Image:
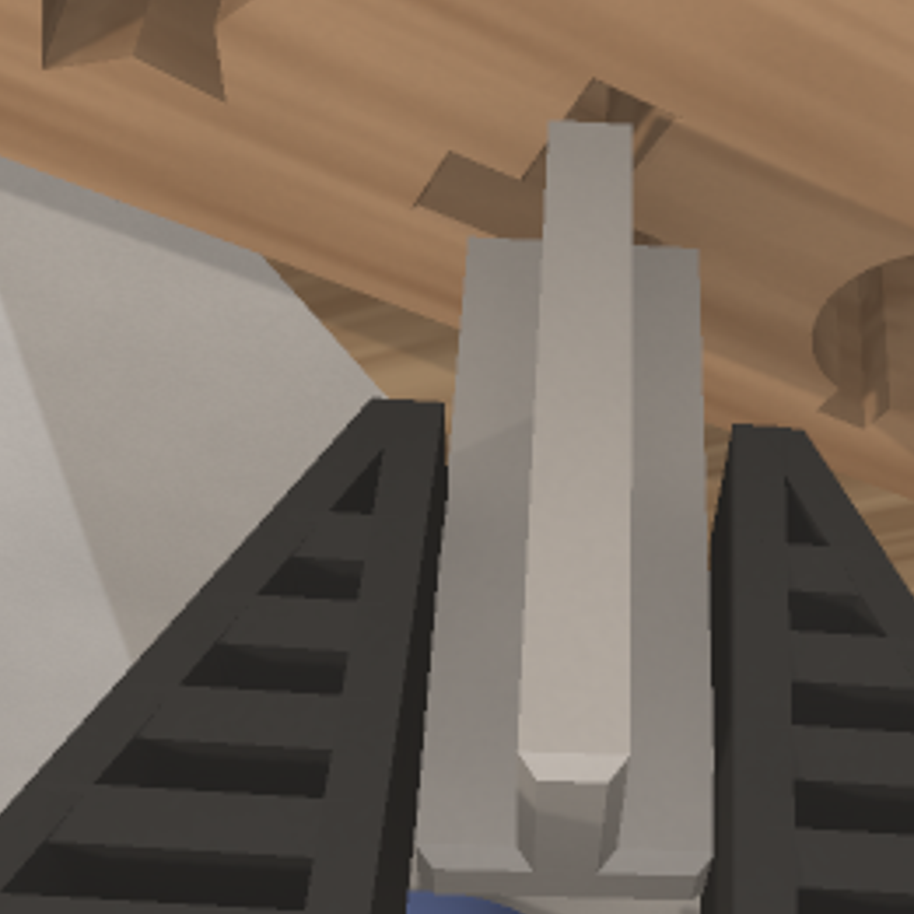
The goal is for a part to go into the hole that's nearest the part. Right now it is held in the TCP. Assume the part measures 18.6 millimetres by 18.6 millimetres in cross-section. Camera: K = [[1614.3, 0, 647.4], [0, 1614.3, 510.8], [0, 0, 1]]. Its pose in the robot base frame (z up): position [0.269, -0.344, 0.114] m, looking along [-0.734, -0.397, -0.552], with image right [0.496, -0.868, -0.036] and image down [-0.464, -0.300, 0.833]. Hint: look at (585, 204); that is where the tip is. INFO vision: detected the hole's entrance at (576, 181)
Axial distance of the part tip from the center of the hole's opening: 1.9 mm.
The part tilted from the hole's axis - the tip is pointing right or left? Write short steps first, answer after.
Tip at (585, 204)
50 mm back along its center line: (569, 772)
If it were straight, that would be at (540, 787)
The difference has a component of 27.9 px right
At about 16.18 px/mm, that's 27.9 / 16.18 = 1.7 mm
Its back end leans asin(1.7 / 50) = 2° that way, so its tip points left
So: Left
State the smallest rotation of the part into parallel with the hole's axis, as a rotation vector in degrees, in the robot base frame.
[-1, -3, 0]
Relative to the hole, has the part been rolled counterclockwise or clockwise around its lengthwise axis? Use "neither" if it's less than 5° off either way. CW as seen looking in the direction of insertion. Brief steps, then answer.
Across its tip, its midline runs from (483, 198) to (687, 209)
Matched to the hole, that would run from (493, 165) to (674, 240)
So it's rolled about 26° counterclockwise
So: Counterclockwise
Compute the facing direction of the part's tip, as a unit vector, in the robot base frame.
[-0.06, 0.01, -1.00]
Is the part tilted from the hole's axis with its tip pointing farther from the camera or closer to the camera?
Farther
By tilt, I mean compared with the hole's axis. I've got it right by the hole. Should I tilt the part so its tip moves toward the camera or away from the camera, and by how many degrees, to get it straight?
Tip toward the camera, 3°
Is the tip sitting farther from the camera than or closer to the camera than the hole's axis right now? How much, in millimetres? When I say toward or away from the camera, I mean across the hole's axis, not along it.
Farther, 0.5 mm
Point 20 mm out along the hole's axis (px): (560, 379)
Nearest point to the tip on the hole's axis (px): (575, 198)
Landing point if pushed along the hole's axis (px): (587, 187)
